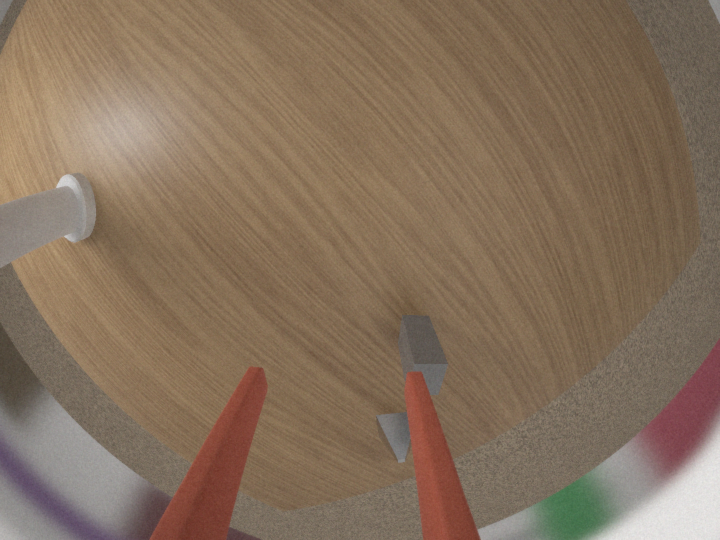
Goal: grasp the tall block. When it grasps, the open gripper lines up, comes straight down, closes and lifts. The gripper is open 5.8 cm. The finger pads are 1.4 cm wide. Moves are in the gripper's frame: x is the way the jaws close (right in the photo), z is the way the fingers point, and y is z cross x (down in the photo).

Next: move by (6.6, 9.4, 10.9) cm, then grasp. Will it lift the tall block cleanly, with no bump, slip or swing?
Yes

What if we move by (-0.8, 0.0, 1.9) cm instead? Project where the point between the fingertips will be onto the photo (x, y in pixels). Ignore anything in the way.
(319, 352)

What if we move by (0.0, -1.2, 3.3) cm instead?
(338, 315)

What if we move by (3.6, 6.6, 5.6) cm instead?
(396, 392)

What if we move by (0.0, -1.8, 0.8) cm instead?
(333, 335)

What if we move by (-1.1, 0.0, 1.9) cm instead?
(313, 353)

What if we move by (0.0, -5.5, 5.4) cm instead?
(340, 218)

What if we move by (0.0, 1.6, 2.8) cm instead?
(339, 366)

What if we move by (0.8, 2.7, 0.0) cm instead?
(354, 421)
